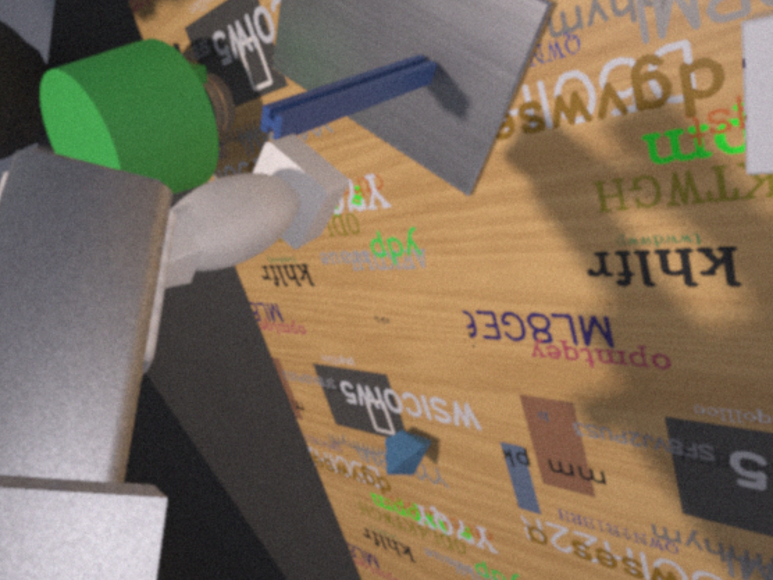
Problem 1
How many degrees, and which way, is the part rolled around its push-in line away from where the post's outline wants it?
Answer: 9° clockwise.
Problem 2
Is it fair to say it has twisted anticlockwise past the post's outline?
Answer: No
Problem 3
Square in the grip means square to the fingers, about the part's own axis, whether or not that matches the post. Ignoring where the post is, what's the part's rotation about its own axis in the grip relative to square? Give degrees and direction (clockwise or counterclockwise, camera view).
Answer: 12° counterclockwise
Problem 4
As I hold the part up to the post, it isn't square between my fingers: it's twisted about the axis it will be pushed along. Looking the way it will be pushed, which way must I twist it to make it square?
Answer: Clockwise
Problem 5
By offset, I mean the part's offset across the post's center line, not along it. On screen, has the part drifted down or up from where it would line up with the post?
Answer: Down
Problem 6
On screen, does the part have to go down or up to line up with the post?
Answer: Up
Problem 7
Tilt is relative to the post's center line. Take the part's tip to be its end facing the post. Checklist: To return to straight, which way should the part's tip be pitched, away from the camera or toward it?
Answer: The tip should be pitched 11° toward the camera.
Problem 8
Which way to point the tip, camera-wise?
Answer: Toward the camera.
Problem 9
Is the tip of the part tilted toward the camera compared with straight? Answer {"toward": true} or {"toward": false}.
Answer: {"toward": false}
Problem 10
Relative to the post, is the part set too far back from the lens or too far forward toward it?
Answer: Too far forward toward the lens, 14.9 mm.
